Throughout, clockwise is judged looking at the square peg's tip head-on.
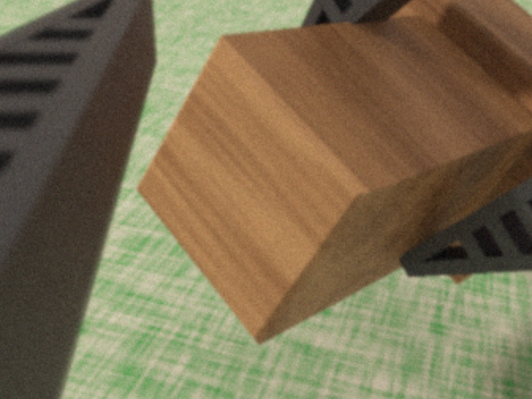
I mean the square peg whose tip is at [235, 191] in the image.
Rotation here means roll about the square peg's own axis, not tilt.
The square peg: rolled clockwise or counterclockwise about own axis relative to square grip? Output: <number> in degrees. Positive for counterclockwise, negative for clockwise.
17
